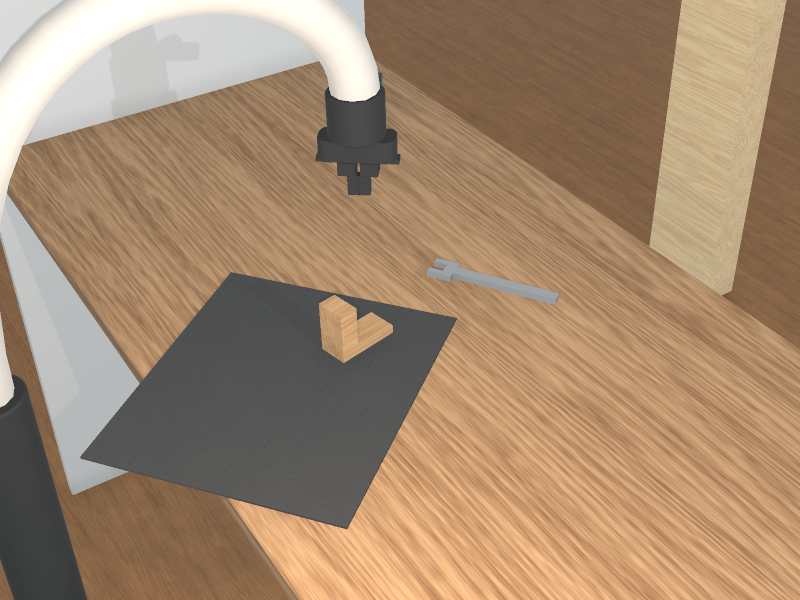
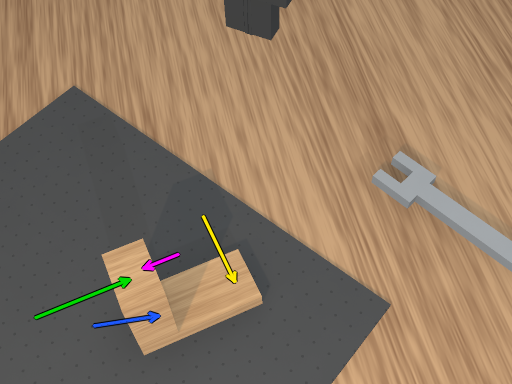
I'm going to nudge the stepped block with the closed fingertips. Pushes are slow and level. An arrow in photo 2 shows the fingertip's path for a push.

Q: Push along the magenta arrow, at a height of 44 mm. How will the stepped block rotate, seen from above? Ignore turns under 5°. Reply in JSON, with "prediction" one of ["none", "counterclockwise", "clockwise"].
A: {"prediction": "counterclockwise"}

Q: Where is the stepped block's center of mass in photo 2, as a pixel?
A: [162, 297]
